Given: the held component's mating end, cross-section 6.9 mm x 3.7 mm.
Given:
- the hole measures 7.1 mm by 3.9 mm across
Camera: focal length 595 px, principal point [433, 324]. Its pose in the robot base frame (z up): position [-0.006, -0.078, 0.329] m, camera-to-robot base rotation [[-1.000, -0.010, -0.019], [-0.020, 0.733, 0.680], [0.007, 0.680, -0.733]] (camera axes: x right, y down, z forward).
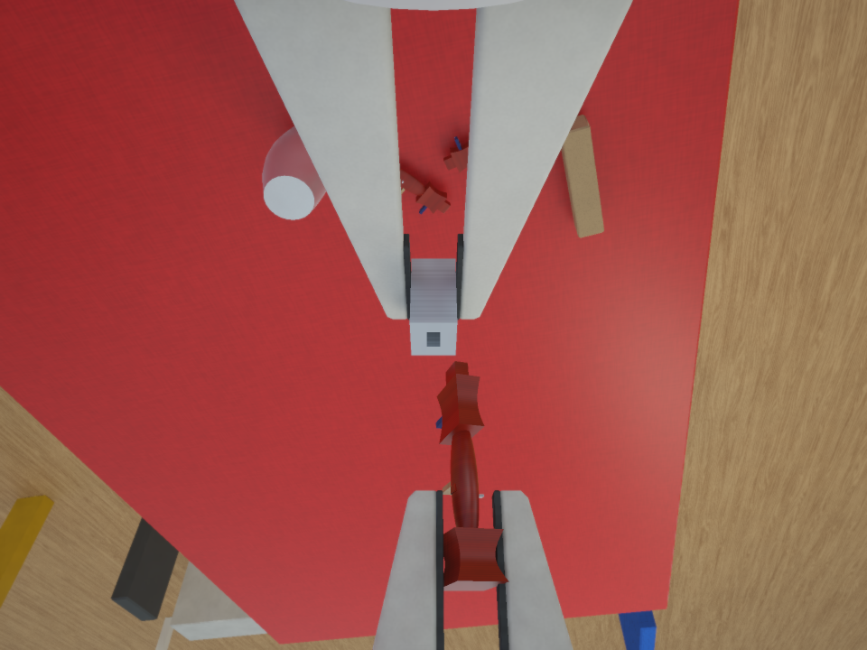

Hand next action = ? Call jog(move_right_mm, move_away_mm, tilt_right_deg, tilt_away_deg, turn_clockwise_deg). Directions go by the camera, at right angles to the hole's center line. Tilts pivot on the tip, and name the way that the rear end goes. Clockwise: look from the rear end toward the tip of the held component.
jog(-6.2, 5.2, -2, -5, -20)
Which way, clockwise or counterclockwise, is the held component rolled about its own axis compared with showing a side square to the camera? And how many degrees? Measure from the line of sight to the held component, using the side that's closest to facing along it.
clockwise, 23°
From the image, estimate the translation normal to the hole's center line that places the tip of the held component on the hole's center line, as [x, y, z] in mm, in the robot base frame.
[6.0, 5.3, -1.0]
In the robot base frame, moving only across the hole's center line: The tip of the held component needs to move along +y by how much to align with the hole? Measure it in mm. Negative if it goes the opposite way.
5.3
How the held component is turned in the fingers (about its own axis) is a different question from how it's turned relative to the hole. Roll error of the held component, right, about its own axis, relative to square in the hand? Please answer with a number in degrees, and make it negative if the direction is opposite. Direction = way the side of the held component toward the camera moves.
20
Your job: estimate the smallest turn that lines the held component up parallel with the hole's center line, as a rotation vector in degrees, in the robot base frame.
[5, 2, 0]
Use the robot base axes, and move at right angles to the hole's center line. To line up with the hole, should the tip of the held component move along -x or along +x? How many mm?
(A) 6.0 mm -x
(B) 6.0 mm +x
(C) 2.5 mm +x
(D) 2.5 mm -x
B
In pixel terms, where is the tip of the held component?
[456, 367]
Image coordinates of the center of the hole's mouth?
[433, 339]
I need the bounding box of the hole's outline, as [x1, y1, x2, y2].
[426, 332, 440, 346]
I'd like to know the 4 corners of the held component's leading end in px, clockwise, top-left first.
[454, 360], [467, 362], [458, 373], [445, 372]
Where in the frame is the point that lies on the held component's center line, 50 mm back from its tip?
[470, 566]
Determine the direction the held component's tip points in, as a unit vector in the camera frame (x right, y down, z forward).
[-0.04, -0.85, 0.52]
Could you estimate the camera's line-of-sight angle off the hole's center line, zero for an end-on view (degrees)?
55°
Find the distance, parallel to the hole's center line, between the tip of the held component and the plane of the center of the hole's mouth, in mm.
12.8 mm
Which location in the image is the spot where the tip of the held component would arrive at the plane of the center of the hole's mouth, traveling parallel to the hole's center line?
[455, 328]
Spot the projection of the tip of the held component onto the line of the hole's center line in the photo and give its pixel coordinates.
[433, 377]
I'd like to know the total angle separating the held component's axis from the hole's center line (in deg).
5°
